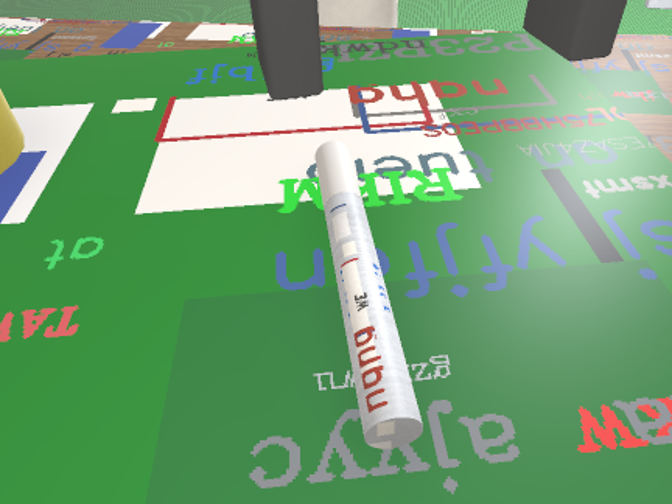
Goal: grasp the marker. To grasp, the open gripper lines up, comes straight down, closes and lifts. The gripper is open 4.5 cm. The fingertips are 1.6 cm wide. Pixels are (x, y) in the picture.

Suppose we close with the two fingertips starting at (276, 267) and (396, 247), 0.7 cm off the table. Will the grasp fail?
No.
